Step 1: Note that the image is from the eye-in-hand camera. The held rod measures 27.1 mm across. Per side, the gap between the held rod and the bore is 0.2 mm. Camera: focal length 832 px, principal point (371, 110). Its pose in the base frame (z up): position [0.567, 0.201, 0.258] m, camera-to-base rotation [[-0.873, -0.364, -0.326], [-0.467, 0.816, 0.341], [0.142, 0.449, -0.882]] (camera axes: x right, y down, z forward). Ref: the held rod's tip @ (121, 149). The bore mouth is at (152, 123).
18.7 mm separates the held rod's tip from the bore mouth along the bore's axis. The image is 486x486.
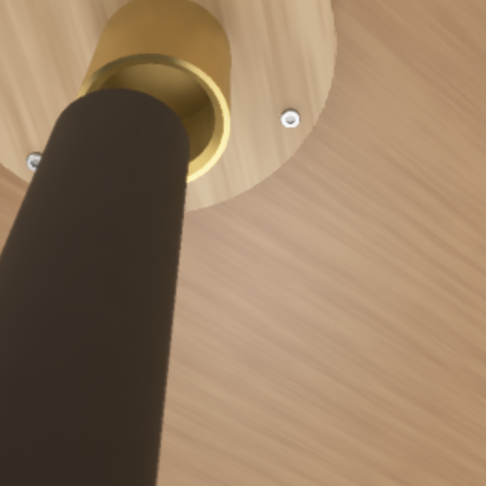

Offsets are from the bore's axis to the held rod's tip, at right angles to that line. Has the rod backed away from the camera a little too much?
No

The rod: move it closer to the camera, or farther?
Farther

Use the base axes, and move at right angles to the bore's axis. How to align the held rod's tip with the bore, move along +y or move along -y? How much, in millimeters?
+y, 2.0 mm

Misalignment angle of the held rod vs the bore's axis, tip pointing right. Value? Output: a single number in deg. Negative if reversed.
0

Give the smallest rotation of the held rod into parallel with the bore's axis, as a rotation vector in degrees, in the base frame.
[0, 0, 0]

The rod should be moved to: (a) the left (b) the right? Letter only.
b

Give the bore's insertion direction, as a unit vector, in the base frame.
[0.00, 0.00, -1.00]
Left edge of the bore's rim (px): (89, 111)
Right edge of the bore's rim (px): (213, 136)
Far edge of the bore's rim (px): (140, 175)
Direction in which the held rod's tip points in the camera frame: [-0.14, -0.45, 0.88]
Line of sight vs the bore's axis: 28 degrees
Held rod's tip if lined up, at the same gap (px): (144, 166)
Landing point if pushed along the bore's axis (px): (131, 107)
